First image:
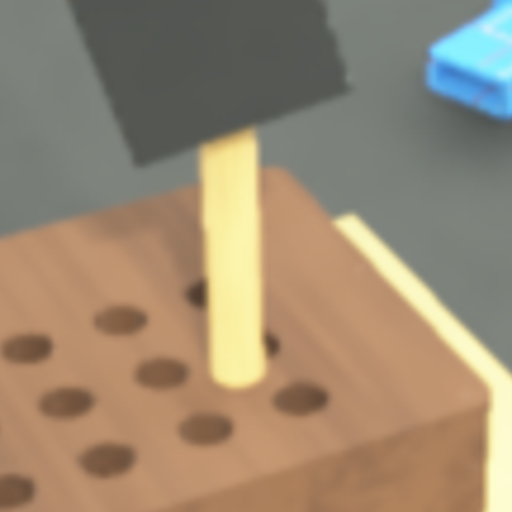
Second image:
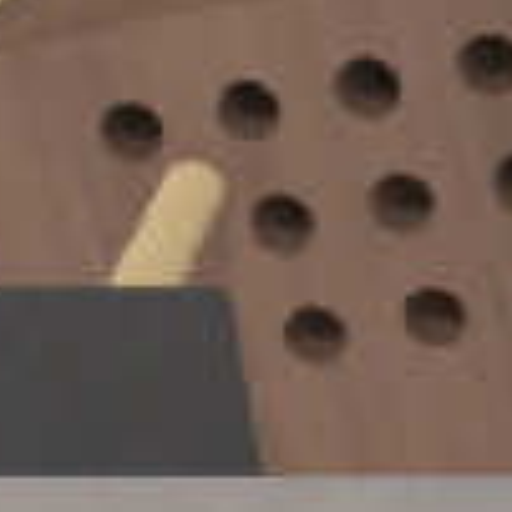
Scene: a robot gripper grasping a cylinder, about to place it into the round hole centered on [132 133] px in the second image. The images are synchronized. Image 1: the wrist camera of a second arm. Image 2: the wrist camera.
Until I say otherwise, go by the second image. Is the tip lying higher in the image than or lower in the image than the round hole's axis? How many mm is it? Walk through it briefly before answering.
Tip at (195, 185), round hole at (132, 133)
Gap along the axis ≈ 0.5 mm
Pushed straight in, it lands at (196, 183)
Its miss has a component of 42.3 px down in the image
Scale that way ≈ 12.13 px/mm
Offset = 42.3 / 12.13 = 3.5 mm
Answer: 3.5 mm lower
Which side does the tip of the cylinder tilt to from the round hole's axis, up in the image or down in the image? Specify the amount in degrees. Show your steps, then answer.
Tip at (195, 185)
10 mm back along its center line: (162, 251)
If it were straight, that would be at (163, 240)
The difference has a component of 11.2 px down in the image
At about 12.72 px/mm, that's 11.2 / 12.72 = 0.9 mm
Its back end leans asin(0.9 / 10) = 5° that way, so its tip points up in the image
Answer: 5° up
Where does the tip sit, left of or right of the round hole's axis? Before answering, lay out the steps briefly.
Tip at (195, 185), round hole at (132, 133)
Gap along the axis ≈ 0.5 mm
Pushed straight in, it lands at (196, 183)
Its miss has a component of 65.4 px right
Scale that way ≈ 12.88 px/mm
Offset = 65.4 / 12.88 = 5.1 mm
Answer: right
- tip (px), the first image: (237, 376)
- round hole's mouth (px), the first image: (299, 397)
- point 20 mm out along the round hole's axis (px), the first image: (296, 203)
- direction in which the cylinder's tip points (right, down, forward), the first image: [0.02, 0.81, 0.59]
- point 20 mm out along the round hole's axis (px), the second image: (57, 242)
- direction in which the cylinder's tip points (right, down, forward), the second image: [0.28, -0.33, 0.90]
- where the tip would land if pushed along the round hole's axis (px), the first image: (237, 381)
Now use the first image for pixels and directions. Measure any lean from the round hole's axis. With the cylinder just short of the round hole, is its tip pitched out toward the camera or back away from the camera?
Out toward the camera
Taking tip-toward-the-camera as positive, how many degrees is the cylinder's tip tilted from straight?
5 degrees
